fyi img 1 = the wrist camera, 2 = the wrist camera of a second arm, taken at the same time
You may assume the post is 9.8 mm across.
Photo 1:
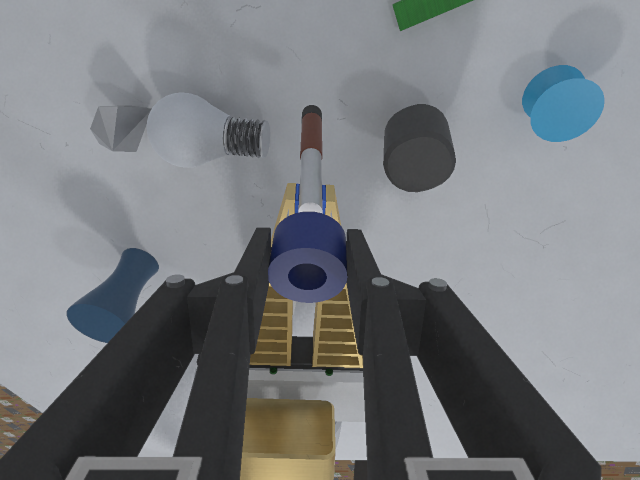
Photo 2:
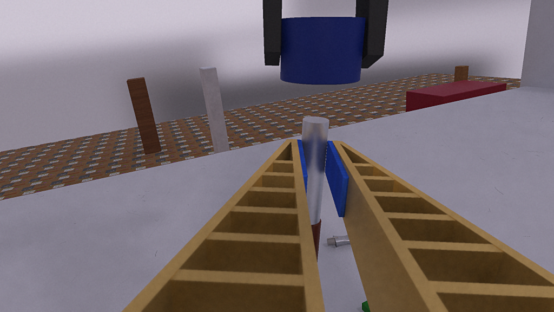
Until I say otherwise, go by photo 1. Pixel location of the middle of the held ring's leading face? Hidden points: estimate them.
[309, 239]
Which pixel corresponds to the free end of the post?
[310, 212]
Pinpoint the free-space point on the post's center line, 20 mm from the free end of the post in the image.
[309, 245]
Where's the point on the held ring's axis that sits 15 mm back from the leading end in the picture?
[308, 267]
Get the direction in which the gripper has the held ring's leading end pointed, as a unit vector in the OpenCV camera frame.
[0.02, -0.66, 0.75]
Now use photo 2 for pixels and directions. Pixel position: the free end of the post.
[316, 119]
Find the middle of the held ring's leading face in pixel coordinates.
[319, 79]
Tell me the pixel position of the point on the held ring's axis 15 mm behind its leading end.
[321, 33]
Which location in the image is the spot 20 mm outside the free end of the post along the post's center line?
[320, 64]
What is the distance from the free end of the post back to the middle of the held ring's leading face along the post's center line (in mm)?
14.9 mm
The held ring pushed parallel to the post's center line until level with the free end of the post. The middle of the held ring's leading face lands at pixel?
[316, 120]
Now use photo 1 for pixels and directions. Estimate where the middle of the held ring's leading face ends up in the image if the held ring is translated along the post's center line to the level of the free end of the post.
[310, 214]
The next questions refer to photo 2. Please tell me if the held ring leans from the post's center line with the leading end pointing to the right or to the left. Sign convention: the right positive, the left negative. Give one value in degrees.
2
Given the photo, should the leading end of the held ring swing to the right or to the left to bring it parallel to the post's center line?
Left
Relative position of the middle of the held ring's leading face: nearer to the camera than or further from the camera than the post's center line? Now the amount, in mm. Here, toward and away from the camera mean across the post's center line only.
Nearer, 1.5 mm
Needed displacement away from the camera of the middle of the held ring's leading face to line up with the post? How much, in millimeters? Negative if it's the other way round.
1.5
